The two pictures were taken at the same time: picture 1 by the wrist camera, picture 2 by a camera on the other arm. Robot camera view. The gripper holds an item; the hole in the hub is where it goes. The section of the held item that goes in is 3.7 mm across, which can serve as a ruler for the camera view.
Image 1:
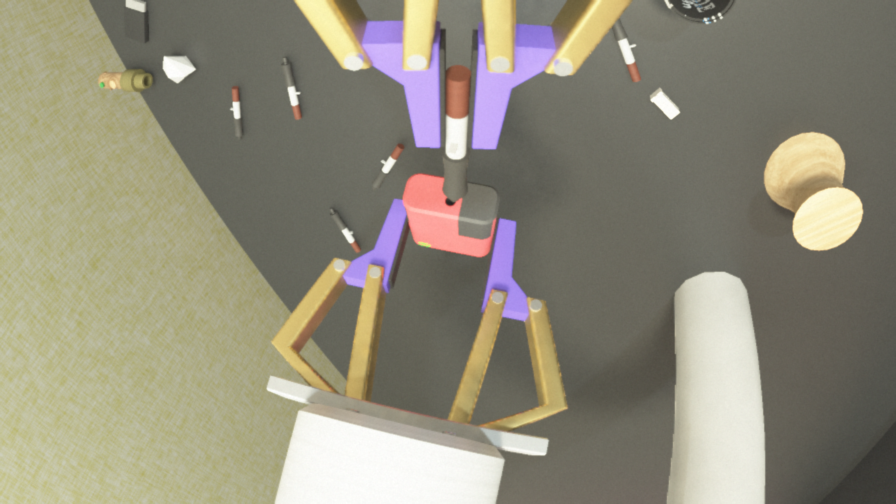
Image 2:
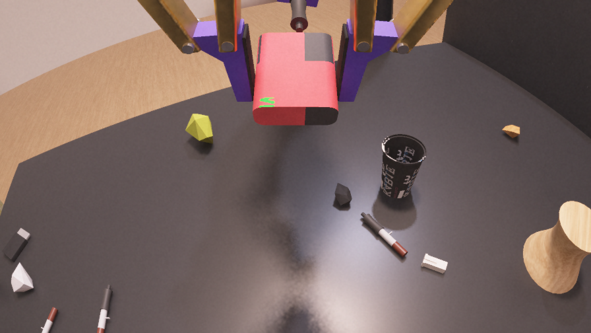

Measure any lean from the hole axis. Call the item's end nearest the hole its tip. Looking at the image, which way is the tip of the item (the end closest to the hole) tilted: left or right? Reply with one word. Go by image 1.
left

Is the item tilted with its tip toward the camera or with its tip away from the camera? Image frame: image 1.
It's tilted 10° with its tip toward the camera.

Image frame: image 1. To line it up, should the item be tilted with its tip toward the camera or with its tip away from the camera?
Tilt it 10° with its tip away from the camera.

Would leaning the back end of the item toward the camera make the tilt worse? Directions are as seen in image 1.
No

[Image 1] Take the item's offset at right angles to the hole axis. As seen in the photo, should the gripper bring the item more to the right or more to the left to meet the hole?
It should bring it more to the left.

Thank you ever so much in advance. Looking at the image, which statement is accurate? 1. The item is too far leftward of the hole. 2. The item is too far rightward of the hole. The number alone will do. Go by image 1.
2

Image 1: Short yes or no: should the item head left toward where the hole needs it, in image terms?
Yes

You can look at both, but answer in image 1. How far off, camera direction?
1.2 mm too close to the camera.

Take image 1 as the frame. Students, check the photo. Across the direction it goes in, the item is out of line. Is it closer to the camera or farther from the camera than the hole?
Closer
